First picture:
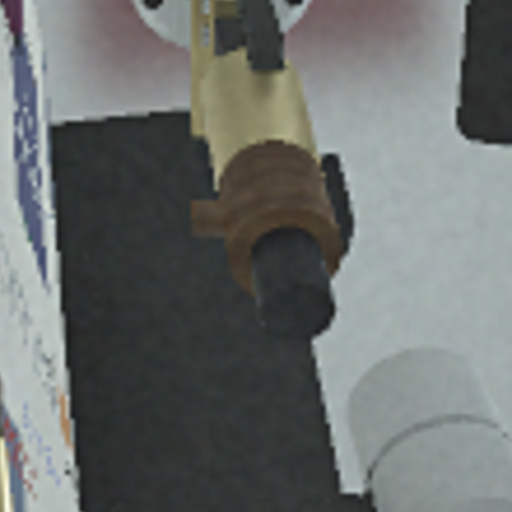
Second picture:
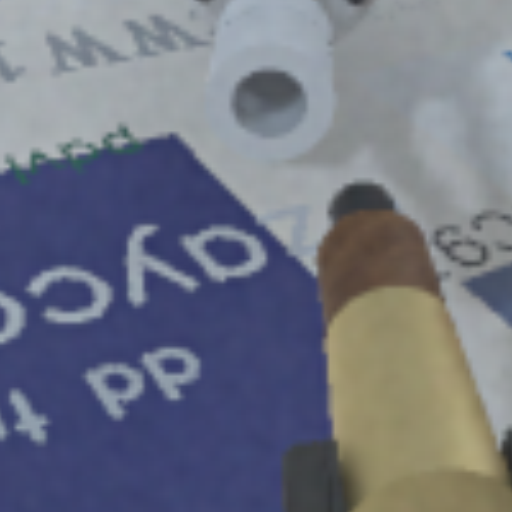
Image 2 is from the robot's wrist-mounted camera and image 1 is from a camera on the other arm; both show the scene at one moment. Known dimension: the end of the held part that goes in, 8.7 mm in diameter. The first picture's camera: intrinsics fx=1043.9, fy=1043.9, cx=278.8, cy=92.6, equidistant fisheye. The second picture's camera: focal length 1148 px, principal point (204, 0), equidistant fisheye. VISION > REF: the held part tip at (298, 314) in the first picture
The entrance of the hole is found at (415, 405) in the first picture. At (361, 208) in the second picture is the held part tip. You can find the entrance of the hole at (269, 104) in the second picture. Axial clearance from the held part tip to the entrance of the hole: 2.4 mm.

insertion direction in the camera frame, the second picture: [0.08, -0.35, 0.93]
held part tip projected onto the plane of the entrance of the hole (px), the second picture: (360, 199)
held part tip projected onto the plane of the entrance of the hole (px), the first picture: (301, 325)
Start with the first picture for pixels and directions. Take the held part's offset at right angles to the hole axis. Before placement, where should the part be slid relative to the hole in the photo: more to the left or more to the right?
It should be slid more to the right.
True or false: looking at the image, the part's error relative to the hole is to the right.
False
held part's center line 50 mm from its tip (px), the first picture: (256, 115)
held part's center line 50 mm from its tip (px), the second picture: (420, 476)
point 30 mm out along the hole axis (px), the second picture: (260, 229)
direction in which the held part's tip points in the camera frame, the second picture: [0.00, -0.35, 0.94]
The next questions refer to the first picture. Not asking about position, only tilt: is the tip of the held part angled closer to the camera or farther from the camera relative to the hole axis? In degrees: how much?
farther, 4°
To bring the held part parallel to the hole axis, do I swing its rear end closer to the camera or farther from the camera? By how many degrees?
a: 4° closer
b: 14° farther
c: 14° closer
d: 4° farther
d
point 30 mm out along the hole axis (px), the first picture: (367, 277)
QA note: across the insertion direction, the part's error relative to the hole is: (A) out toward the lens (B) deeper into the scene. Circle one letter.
A
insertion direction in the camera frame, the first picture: [0.12, 0.35, -0.93]
